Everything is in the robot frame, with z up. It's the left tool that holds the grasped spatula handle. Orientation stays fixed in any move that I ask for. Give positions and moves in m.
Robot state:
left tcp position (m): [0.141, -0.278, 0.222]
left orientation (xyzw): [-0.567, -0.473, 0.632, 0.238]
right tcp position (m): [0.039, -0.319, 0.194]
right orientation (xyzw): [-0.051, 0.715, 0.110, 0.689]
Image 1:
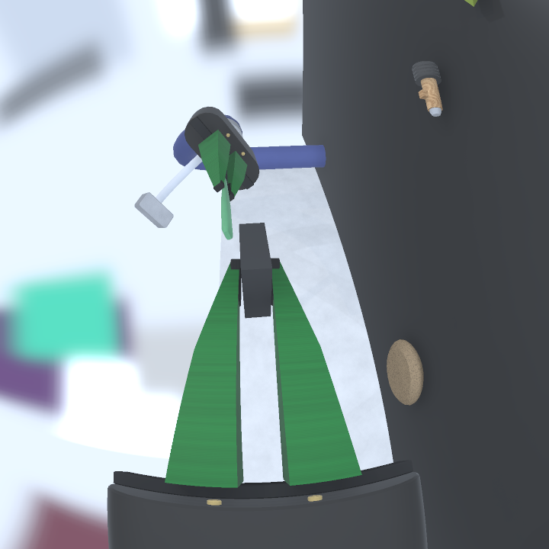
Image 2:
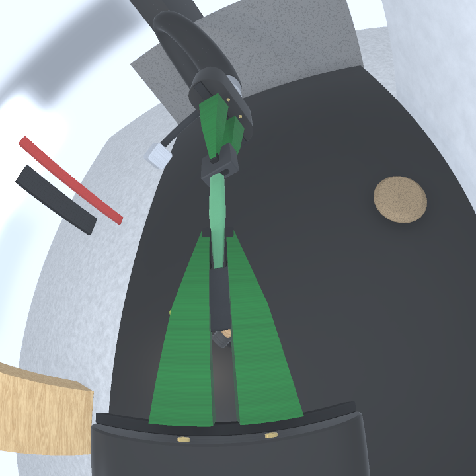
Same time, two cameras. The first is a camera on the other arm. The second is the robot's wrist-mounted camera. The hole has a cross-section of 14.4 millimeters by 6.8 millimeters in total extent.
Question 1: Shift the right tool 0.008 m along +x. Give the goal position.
[0.047, -0.319, 0.194]
